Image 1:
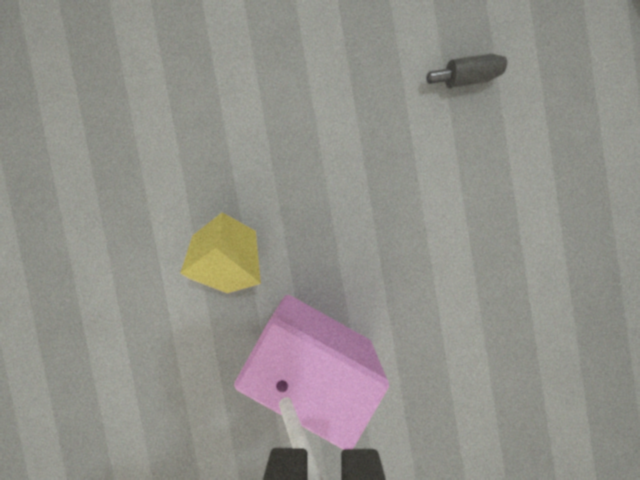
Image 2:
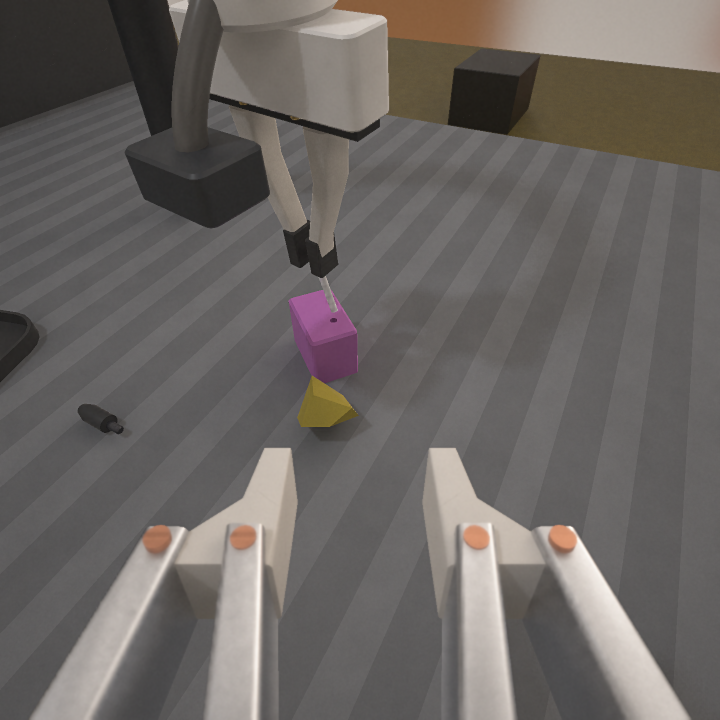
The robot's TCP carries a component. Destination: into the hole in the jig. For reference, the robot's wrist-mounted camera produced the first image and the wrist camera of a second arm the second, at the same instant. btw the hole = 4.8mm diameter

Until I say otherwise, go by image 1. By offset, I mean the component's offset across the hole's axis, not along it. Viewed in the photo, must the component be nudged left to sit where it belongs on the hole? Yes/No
Yes
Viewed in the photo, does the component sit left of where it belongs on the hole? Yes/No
No
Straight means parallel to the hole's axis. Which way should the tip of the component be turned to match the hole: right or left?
Right
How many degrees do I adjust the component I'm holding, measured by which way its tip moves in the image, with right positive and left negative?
20.4°
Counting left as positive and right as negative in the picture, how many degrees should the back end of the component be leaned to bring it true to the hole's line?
20.4°
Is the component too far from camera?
Yes
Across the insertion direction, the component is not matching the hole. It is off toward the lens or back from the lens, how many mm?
Back from the lens, 3.2 mm.
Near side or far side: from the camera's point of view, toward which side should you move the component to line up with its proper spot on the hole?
Near side
